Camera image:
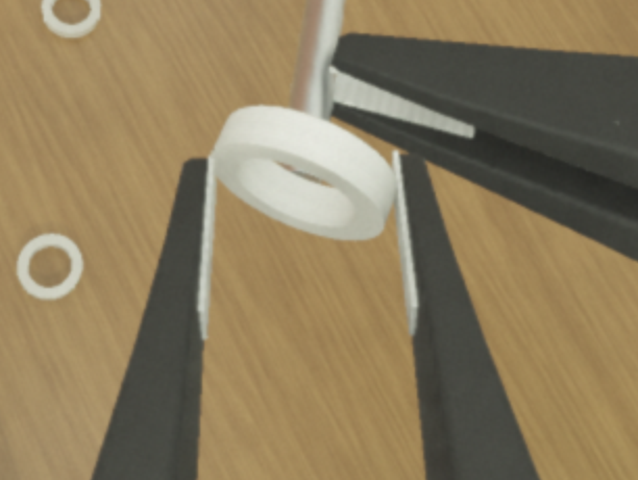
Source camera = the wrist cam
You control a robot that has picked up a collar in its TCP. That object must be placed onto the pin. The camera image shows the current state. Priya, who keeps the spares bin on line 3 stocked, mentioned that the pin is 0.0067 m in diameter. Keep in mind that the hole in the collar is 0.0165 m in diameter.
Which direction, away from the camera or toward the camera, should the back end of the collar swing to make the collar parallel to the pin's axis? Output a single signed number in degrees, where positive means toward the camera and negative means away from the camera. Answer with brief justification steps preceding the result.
If it were straight, the collar would be seen about 52° from end-on
It's seen about 67° from end-on
Its back end leans 67 - 52 = 15° away from the camera, so its leading end points toward the camera
So: +15
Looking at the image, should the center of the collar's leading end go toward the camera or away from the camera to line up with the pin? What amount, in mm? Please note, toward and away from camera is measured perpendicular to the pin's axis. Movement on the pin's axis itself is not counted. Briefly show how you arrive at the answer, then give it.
Leading end at (311, 156), pin at (298, 185)
Gap along the axis ≈ 4.1 mm
Pushed straight on, it lands at (314, 132)
Its miss has a component of 55.2 px toward the camera
Scale that way ≈ 4.52 px/mm
Offset = 55.2 / 4.52 = 12.2 mm
So: Away, 12.2 mm
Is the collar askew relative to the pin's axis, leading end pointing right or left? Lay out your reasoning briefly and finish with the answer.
Leading end at (311, 156)
10 mm back along its center line: (282, 224)
If it were straight, that would be at (302, 220)
The difference has a component of 19.4 px left
At about 8.05 px/mm, that's 19.4 / 8.05 = 2.4 mm
Its back end leans asin(2.4 / 10) = 14° that way, so its leading end points right
So: Right
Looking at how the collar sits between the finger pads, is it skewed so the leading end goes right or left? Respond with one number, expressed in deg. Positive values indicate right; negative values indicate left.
+23
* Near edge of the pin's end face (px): (300, 171)
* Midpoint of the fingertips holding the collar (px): (303, 167)
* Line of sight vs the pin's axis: 54°
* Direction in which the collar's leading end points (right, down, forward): [0.37, -0.79, 0.49]
